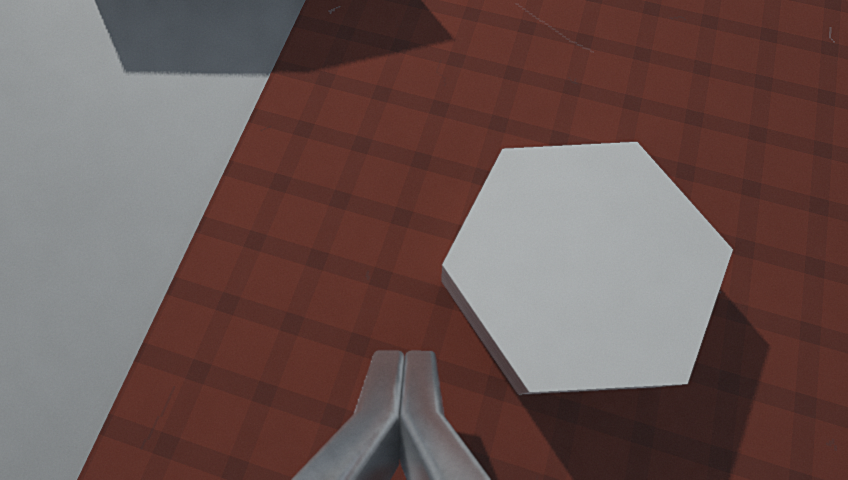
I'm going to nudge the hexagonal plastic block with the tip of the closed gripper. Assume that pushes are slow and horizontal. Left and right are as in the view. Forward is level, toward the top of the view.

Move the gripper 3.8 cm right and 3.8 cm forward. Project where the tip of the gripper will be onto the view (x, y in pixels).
(529, 249)

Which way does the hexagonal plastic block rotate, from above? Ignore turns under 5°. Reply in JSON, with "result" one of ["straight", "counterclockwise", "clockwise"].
{"result": "clockwise"}
